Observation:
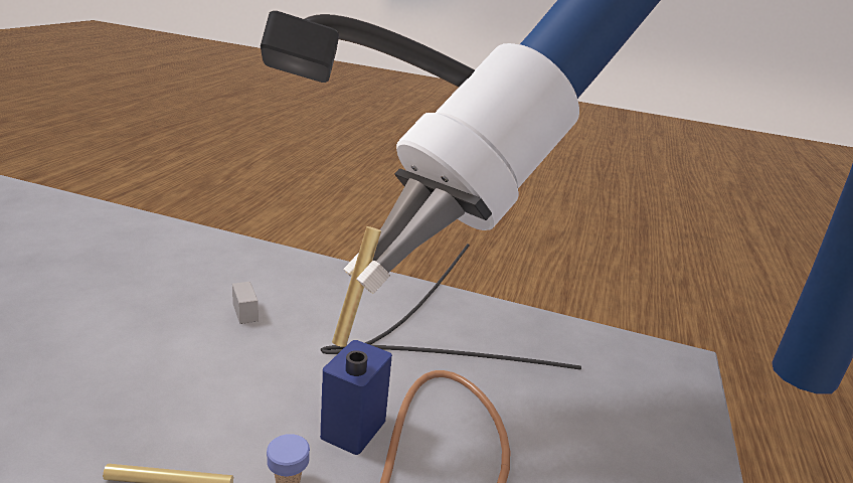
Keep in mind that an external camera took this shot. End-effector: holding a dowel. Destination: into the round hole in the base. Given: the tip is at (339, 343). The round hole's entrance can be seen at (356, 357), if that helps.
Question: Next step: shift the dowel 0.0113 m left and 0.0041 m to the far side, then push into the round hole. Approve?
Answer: Not yet. That move goes the wrong way. Swing the dowel's top 13° left and 17° to the near side, pivoting on its tip. Move the dowel 0.0113 m right and 0.0041 m to the far side. Then push it straight in.
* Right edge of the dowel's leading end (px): (346, 345)
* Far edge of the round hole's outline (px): (357, 352)
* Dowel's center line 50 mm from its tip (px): (362, 266)
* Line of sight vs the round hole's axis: 53°
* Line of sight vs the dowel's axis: 71°
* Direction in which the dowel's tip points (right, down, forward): [-0.30, 0.94, 0.14]
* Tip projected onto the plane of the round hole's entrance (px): (338, 360)
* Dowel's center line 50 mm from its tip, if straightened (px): (342, 271)
